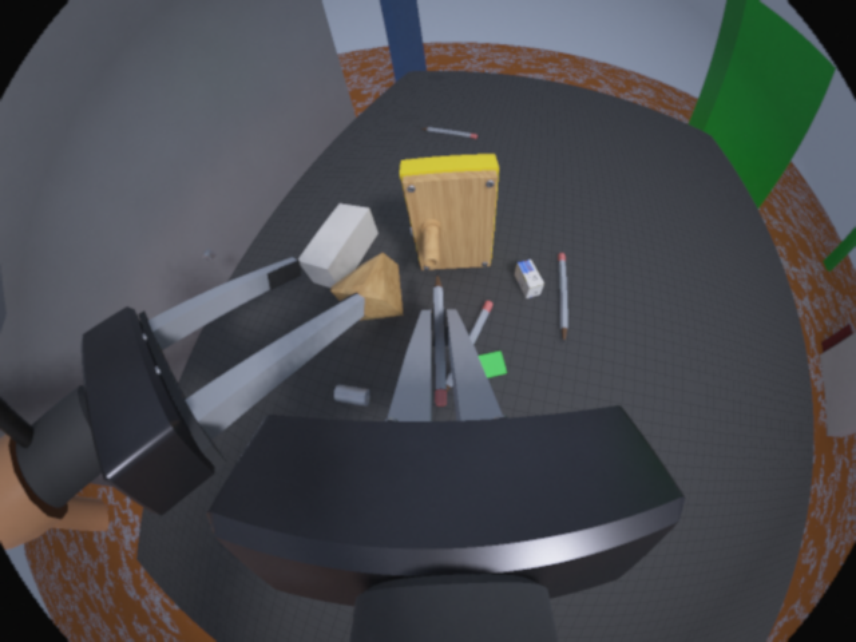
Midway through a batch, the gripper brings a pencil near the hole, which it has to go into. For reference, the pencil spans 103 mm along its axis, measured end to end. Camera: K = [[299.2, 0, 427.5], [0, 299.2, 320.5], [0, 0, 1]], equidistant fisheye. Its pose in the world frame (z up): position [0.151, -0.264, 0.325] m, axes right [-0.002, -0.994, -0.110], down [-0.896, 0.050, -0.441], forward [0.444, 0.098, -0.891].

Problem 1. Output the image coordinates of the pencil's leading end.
(437, 273)

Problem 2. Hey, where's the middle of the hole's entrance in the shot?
(431, 262)

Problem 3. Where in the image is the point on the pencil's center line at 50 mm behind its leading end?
(439, 330)

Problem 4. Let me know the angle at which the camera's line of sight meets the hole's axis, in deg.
52 deg

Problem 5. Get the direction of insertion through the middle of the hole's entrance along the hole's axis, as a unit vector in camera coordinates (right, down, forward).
[0.00, -0.90, 0.44]

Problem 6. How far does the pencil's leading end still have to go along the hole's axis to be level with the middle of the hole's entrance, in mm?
2.2 mm

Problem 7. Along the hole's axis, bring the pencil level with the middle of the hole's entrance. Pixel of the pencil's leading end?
(437, 270)

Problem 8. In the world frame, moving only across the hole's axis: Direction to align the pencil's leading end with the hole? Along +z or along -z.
+z

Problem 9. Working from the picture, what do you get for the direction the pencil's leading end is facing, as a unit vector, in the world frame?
[1.00, 0.01, -0.04]

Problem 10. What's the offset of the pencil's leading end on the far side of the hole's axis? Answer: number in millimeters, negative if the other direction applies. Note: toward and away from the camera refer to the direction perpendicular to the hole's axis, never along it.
10.4

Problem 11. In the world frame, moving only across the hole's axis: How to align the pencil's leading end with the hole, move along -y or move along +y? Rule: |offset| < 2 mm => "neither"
+y

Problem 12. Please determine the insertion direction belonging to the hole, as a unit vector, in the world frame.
[1.00, 0.00, 0.00]
